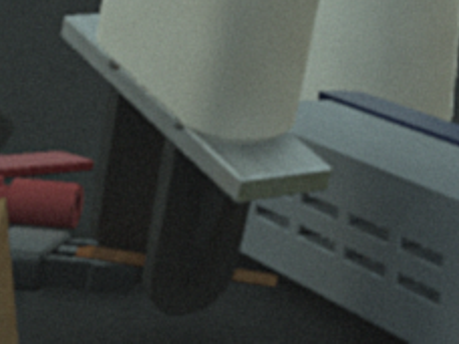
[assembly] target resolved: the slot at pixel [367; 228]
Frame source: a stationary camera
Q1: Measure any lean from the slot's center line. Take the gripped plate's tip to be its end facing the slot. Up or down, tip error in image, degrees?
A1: Down 11°

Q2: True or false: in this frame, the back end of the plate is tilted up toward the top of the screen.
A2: True

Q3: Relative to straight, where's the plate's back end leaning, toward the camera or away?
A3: It's leaning away from the camera.

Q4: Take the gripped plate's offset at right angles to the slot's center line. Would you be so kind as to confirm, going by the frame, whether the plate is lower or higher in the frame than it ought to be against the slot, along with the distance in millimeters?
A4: Lower, 12 mm

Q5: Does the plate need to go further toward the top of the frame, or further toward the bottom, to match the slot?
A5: Further toward the top

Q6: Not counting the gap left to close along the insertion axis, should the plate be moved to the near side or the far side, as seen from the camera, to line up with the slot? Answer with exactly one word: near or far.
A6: near

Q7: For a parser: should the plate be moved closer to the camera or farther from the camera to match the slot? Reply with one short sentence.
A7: It should be moved closer to the camera.
